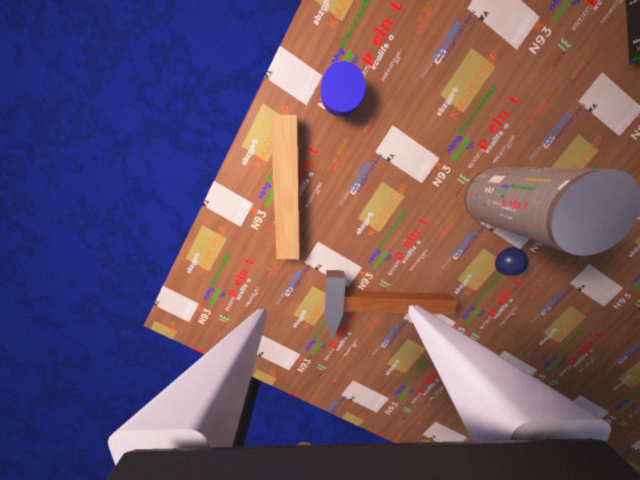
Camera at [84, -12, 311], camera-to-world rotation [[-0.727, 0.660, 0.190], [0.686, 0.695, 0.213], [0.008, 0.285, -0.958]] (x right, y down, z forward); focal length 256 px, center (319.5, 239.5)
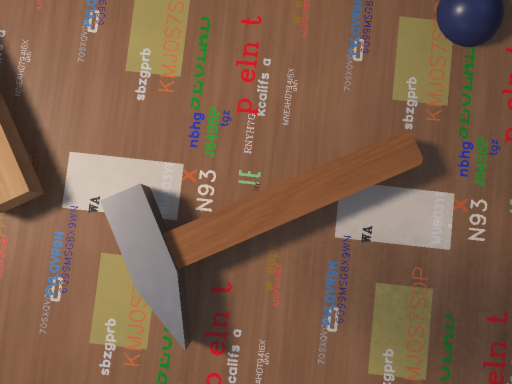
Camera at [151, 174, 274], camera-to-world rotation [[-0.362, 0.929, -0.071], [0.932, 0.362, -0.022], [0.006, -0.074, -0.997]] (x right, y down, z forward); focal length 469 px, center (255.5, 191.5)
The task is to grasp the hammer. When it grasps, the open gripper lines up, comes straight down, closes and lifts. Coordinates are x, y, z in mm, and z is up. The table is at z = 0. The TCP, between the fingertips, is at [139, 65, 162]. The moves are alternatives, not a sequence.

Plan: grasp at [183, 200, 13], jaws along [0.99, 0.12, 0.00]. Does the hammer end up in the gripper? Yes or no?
No

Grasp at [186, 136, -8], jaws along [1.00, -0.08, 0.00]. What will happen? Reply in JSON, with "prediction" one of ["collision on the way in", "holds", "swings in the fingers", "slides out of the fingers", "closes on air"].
{"prediction": "collision on the way in"}

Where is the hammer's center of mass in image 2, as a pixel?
[164, 248]

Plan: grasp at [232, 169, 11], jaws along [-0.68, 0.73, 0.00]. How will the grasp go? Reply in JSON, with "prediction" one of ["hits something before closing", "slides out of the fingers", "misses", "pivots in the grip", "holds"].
{"prediction": "misses"}

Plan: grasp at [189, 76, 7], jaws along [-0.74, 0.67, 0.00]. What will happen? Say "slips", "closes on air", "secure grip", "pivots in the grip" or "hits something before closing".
hits something before closing

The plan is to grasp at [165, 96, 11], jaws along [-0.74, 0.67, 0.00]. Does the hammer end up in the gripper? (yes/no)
yes

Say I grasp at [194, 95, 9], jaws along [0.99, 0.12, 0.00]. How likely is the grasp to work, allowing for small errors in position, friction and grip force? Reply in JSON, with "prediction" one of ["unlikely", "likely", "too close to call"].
{"prediction": "unlikely"}

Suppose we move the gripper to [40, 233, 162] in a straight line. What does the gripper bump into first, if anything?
Nothing

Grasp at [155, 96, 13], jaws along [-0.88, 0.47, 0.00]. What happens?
A finger catches its edge, and pushes it aside.
